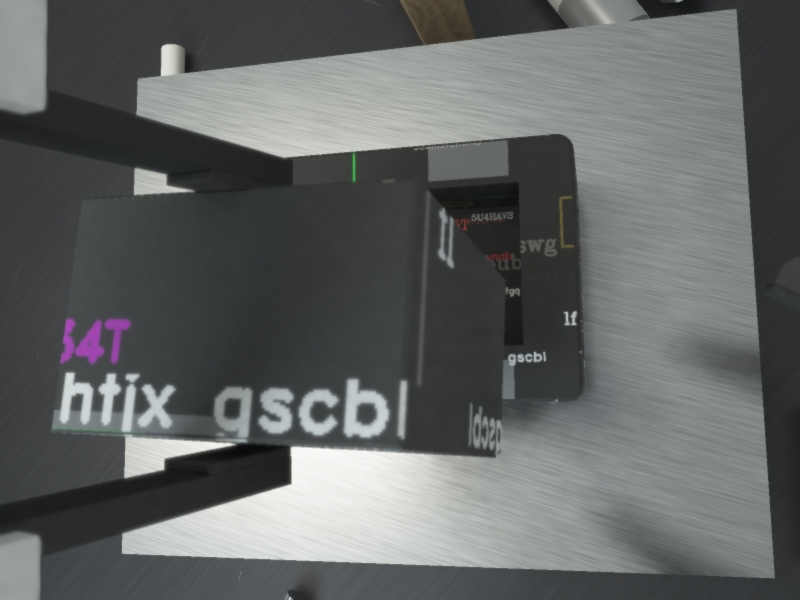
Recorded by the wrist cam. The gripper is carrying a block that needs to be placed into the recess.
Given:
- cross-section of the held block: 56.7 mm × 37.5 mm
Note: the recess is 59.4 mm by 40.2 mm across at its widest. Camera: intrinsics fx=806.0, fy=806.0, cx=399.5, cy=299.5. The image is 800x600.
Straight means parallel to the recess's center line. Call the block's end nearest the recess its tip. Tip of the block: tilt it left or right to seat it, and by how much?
Left by 4°
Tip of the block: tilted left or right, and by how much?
Right by 4°
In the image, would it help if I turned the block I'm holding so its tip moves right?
No
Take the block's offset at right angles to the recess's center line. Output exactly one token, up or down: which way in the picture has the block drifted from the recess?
down
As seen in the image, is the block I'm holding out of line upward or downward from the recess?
downward
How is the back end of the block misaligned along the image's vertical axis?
Tilted up
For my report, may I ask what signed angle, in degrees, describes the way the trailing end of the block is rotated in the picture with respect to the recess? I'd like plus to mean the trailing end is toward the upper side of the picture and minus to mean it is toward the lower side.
+5°
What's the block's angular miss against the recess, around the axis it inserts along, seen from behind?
2 degrees clockwise
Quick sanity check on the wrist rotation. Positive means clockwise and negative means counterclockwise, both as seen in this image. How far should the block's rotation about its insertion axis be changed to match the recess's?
-2°
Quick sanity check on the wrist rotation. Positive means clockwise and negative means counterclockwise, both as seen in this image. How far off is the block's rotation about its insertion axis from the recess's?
2°
